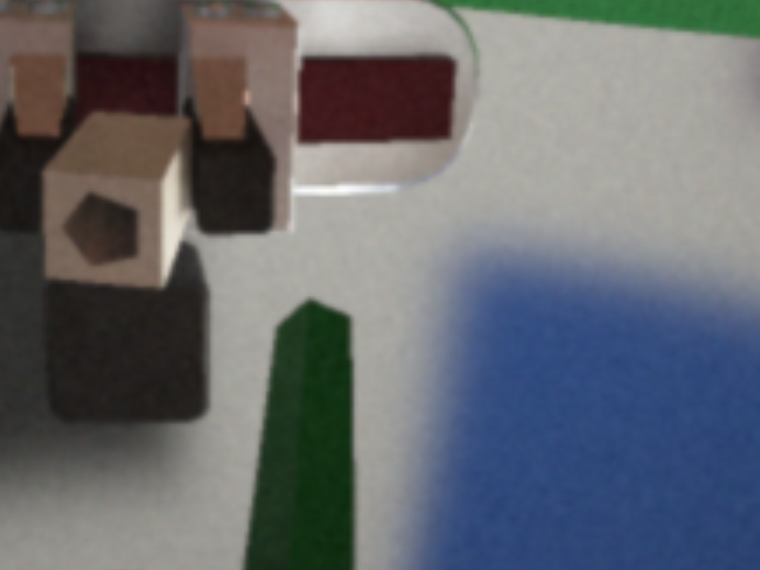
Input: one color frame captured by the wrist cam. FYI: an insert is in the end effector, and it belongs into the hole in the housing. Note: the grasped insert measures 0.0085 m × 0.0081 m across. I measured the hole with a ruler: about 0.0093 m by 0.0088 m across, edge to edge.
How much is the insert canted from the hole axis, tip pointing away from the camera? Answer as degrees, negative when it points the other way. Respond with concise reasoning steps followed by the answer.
If it were straight, the insert would be seen about 28° from end-on
It's seen about 29° from end-on
Its rear end leans 29 - 28 = 1° further from the camera, so its tip points nearer to the camera
Answer: -1

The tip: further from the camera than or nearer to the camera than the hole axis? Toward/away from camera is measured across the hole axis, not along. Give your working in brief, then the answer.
Tip at [316, 329], hole at [103, 230]
Gap along the axis ≈ 1.2 mm
Pushed straight in, it lands at [315, 324]
Its miss has a component of 42.6 px further from the camera
Scale that way ≈ 7.9 px/mm
Offset = 42.6 / 7.9 = 5.4 mm
Answer: further
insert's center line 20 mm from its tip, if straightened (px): [317, 425]
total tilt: 2 degrees
